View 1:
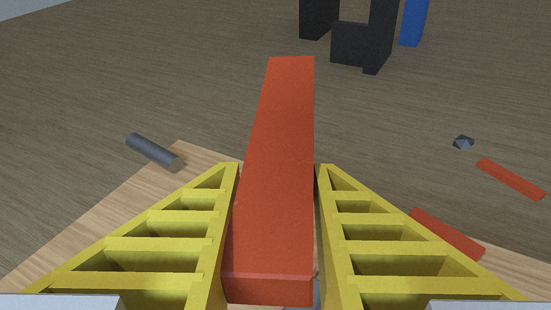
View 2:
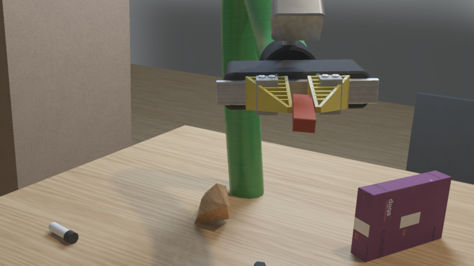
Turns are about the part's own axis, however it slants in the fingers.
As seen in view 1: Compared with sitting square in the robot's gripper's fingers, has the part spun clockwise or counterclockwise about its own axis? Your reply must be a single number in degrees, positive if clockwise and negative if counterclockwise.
-4

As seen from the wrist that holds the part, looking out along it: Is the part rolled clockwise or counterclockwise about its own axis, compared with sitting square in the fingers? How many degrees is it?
Counterclockwise, 4 degrees
